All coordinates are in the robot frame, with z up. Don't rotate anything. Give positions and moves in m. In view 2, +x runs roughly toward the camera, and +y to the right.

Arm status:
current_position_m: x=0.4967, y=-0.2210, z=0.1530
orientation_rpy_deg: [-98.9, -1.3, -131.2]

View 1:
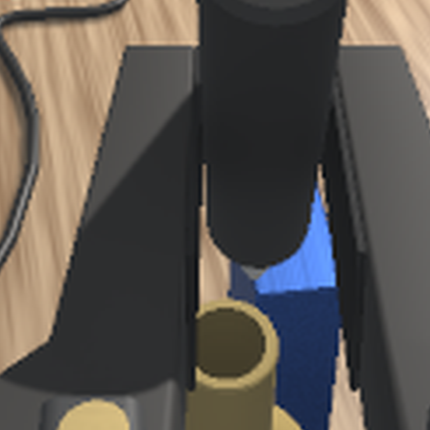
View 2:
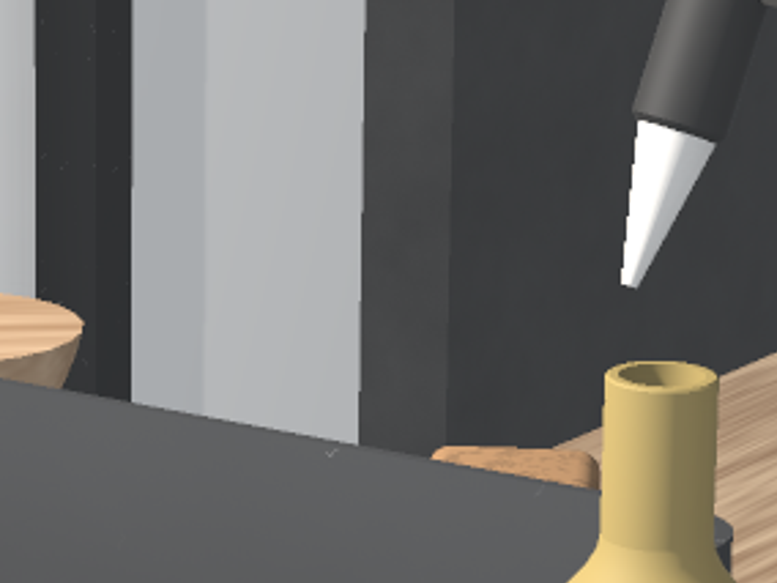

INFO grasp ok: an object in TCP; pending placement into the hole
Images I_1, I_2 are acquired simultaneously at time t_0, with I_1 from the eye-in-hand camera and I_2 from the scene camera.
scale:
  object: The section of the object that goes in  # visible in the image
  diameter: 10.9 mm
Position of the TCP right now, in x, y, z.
x=0.4967, y=-0.2210, z=0.1530
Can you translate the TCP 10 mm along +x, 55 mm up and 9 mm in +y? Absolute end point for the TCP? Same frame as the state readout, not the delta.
x=0.5067, y=-0.2120, z=0.2080
